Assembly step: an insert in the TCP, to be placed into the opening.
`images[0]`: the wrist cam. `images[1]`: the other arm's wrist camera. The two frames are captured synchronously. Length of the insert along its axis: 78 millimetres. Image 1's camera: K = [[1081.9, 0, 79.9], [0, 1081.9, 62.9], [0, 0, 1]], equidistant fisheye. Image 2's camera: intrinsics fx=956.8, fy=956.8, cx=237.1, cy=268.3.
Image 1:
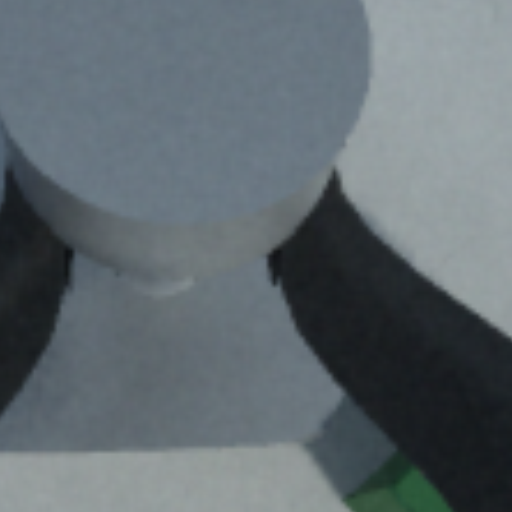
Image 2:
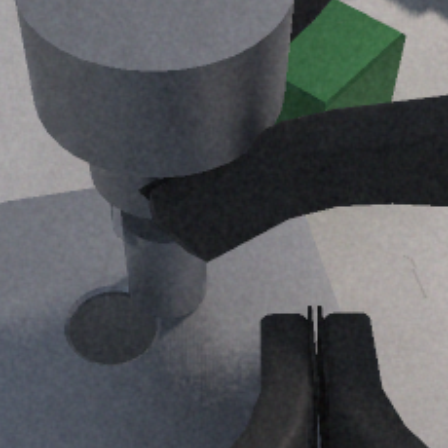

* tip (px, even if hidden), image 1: (158, 250)
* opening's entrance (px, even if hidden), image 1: (118, 181)
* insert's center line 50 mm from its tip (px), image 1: (169, 139)
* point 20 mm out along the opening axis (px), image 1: (117, 138)
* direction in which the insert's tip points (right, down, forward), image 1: [0.04, 0.44, 0.90]
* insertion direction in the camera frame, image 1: [0.04, 0.44, 0.90]
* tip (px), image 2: (168, 287)
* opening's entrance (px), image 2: (112, 324)
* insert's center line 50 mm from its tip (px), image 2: (161, 115)
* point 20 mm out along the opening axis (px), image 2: (105, 265)
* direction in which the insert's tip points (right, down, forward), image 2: [-0.03, 0.60, 0.80]
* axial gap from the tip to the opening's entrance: 0.1 mm
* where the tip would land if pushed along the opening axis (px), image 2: (168, 287)
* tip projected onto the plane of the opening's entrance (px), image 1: (158, 251)
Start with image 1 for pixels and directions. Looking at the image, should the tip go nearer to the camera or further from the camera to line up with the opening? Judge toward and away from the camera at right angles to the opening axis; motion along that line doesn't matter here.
further
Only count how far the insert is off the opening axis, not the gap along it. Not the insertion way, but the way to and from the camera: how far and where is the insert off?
12.3 mm too close to the camera
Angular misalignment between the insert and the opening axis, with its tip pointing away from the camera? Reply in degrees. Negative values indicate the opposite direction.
0
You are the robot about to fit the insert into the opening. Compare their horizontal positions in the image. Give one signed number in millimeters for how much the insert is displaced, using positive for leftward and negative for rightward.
-7.4 mm
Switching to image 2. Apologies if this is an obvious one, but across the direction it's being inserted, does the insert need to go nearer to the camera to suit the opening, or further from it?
nearer
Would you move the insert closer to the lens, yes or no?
Yes
